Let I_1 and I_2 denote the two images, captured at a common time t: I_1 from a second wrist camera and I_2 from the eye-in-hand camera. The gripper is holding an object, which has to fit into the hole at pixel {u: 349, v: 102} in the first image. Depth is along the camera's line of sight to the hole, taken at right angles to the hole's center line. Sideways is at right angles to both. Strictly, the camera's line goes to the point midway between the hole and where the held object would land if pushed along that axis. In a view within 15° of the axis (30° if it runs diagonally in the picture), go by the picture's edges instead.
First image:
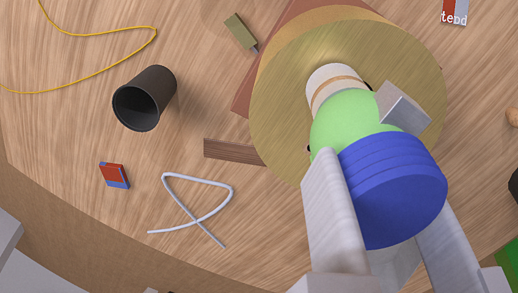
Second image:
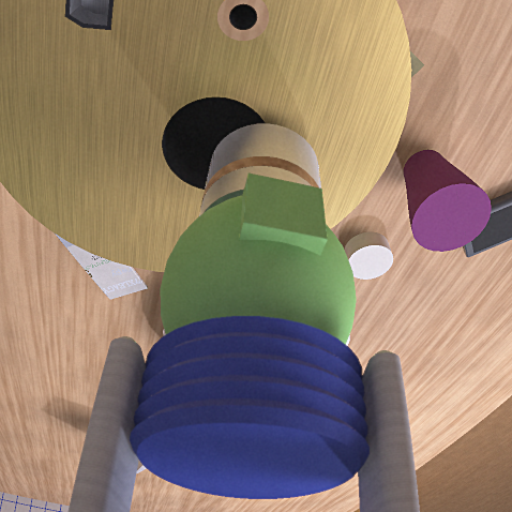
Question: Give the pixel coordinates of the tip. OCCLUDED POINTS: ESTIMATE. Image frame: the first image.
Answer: (333, 88)
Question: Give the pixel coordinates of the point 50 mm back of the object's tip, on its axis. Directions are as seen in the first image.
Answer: (361, 145)
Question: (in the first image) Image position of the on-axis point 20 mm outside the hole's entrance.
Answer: (356, 121)
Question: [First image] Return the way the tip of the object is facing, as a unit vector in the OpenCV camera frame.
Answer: [0.00, -0.62, 0.79]
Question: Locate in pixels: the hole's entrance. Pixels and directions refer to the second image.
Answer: (216, 146)
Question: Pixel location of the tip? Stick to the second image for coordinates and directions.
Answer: (264, 168)
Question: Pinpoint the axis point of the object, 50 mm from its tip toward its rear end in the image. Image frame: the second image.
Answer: (257, 305)
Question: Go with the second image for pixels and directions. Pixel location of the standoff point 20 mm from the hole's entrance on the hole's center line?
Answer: (214, 187)
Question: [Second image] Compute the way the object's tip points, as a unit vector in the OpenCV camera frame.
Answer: [0.06, -0.70, 0.71]
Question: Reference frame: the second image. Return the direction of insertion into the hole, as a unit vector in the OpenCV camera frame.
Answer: [-0.03, -0.69, 0.73]
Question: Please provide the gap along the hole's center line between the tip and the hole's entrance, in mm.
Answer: 2.8 mm
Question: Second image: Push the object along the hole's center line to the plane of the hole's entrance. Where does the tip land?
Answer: (264, 163)
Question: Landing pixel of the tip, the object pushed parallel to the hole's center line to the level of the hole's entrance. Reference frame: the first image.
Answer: (332, 86)
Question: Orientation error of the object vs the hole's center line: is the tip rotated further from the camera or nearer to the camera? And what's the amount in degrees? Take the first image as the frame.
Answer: Nearer, 3°
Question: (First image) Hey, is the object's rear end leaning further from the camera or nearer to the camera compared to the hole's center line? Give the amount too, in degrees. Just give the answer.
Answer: Further, 3°
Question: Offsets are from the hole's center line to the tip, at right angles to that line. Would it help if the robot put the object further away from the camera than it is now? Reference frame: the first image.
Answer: Yes
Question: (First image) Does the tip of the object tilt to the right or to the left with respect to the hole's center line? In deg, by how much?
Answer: Left, 4°
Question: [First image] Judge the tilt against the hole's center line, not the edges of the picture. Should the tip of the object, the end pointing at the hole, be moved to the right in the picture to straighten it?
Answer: Yes
